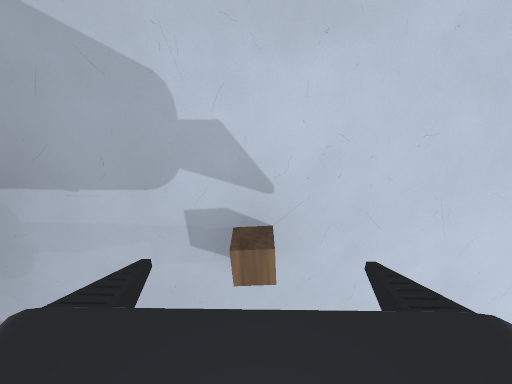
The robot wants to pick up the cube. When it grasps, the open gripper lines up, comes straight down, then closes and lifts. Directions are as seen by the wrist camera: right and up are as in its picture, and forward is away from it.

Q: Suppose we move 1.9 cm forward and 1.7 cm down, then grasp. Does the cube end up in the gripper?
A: No.
